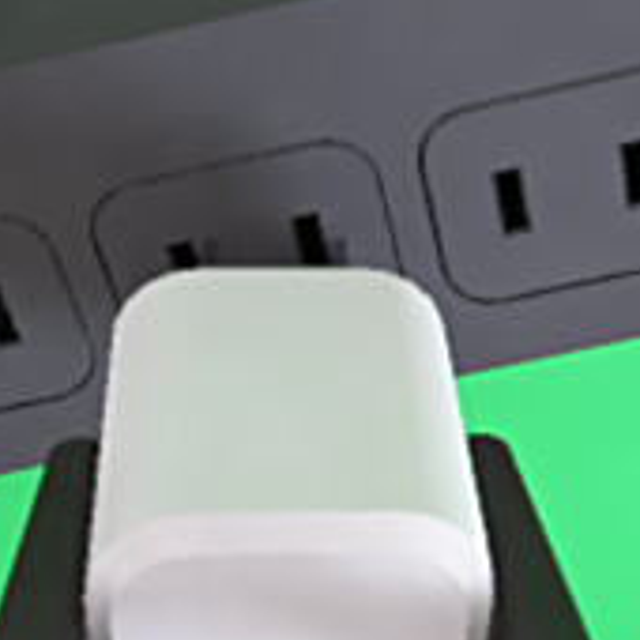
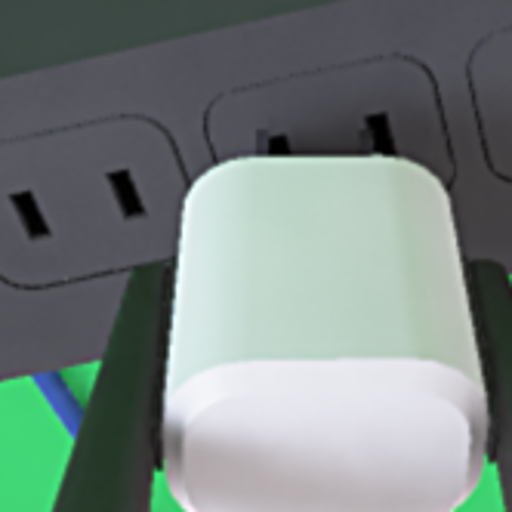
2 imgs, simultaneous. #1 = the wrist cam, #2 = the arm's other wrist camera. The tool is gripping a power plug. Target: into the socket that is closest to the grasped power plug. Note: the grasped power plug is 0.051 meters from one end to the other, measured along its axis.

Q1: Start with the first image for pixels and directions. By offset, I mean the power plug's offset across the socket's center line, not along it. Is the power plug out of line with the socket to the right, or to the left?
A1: right

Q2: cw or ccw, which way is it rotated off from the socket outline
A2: cw

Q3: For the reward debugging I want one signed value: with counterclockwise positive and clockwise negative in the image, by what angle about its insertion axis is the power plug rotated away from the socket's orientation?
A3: -15°

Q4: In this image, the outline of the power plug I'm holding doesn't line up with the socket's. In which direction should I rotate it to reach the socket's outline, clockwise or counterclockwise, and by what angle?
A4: Counterclockwise, 15°.
